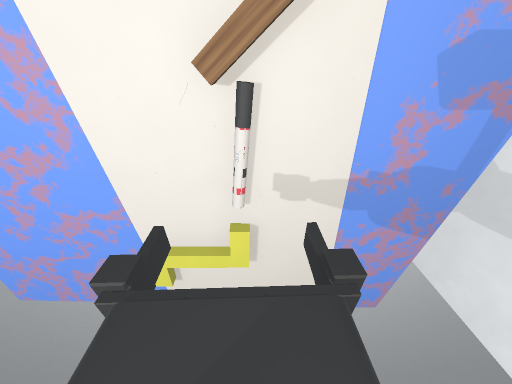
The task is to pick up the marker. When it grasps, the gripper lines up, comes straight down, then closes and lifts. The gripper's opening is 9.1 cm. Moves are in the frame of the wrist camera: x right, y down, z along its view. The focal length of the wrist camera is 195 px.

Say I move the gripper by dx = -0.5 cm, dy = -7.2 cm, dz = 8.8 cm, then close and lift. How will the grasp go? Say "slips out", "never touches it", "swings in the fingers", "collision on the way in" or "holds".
holds
